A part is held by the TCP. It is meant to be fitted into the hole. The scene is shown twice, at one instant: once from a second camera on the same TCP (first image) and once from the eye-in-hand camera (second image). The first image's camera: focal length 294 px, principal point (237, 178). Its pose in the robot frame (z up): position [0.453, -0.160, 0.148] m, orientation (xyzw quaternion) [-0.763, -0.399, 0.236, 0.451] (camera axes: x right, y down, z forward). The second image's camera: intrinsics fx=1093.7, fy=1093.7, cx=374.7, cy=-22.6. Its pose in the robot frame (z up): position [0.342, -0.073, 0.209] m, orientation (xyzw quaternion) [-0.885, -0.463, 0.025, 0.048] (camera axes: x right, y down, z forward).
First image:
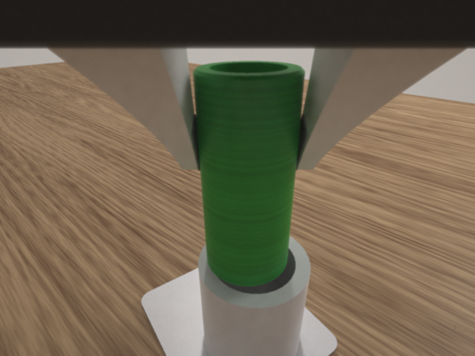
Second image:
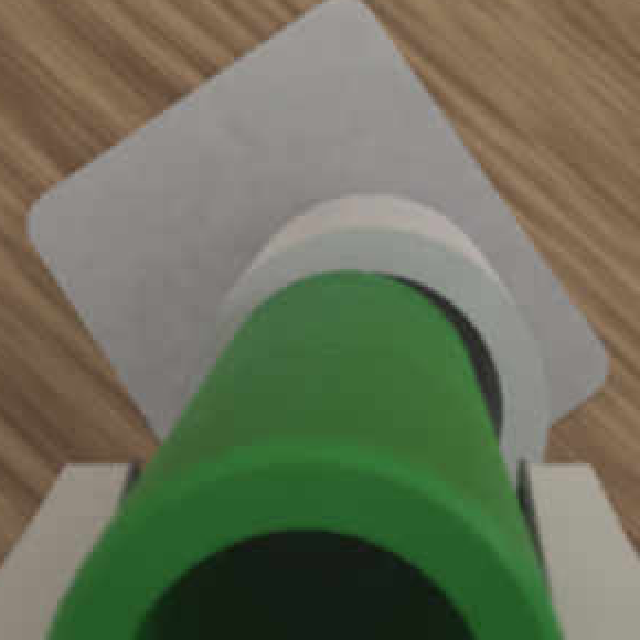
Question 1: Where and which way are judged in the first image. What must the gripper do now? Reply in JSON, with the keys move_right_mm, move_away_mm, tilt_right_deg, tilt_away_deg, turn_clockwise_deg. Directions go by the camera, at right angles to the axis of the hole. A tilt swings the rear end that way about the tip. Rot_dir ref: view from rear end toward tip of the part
{"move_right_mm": 3.1, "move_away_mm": -1.0, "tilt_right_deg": 1, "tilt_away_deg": -1, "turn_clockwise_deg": 0}
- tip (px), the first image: (246, 254)
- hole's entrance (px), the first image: (253, 259)
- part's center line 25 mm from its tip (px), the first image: (247, 207)
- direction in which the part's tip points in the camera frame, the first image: [0.01, 0.88, 0.47]
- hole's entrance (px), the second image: (368, 409)
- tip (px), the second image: (346, 405)
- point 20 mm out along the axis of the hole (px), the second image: (368, 457)
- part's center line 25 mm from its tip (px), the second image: (338, 464)
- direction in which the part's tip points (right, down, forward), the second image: [0.01, 0.12, 0.99]
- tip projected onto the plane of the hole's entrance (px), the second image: (346, 400)
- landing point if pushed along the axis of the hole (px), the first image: (246, 257)
